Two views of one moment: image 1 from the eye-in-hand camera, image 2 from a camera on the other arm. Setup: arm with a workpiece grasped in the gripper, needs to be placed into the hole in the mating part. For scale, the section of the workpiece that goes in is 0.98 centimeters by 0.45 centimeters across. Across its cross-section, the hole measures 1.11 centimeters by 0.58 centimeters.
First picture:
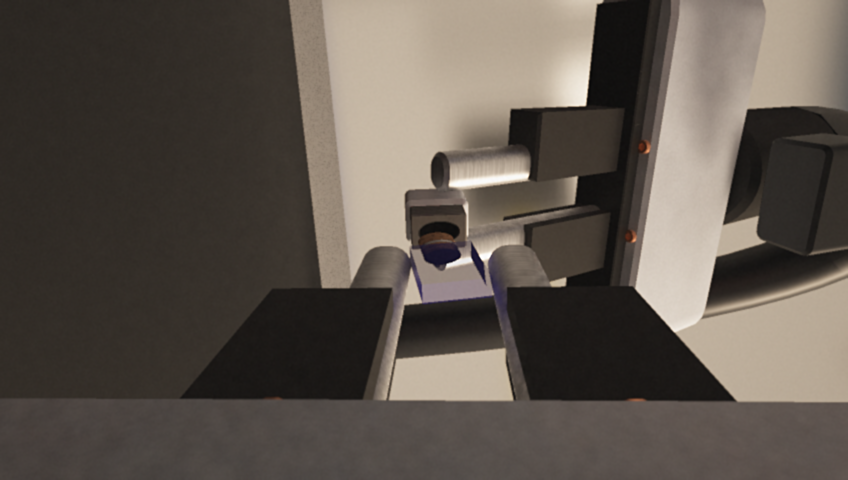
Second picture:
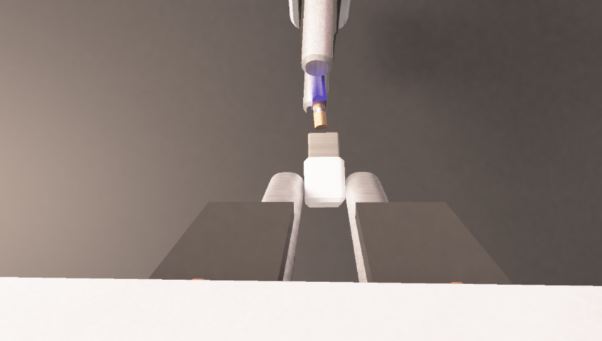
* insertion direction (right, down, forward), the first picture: [-0.04, -0.35, 0.94]
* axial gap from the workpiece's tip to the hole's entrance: 5 mm
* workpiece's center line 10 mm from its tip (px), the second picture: (318, 101)
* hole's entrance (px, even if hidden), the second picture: (322, 139)
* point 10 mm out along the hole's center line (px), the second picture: (322, 112)
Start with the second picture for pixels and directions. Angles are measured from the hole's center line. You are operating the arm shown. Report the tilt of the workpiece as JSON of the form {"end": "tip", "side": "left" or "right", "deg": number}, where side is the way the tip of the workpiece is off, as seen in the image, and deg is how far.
{"end": "tip", "side": "right", "deg": 4}
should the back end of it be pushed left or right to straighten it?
right
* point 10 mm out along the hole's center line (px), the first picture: (441, 244)
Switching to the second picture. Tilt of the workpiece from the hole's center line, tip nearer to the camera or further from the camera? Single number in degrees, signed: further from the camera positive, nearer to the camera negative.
+7
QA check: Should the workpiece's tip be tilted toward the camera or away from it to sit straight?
The tip should be tilted 7° toward the camera.
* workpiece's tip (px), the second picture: (320, 127)
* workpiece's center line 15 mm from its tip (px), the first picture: (446, 264)
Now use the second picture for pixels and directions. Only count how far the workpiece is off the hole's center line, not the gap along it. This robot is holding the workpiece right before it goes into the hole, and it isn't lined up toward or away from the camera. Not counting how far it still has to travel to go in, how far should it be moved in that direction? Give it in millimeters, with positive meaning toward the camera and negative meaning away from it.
+1 mm
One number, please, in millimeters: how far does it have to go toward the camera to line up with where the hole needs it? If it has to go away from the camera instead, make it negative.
+1 mm
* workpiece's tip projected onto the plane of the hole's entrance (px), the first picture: (434, 233)
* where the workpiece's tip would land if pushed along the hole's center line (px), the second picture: (321, 140)
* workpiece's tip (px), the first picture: (435, 239)
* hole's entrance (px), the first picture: (439, 232)
